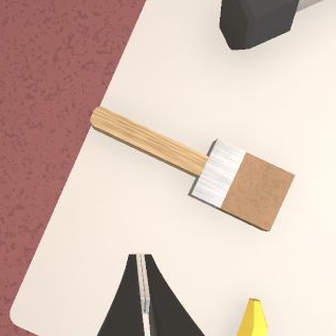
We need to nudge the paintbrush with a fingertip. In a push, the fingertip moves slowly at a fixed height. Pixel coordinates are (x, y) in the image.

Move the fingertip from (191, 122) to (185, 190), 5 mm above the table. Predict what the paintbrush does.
It slides, and turns counterclockwise by about 35° (seen from above).

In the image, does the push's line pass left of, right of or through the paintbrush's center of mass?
Left of it

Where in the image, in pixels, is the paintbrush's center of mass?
(205, 168)

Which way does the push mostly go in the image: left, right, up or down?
down
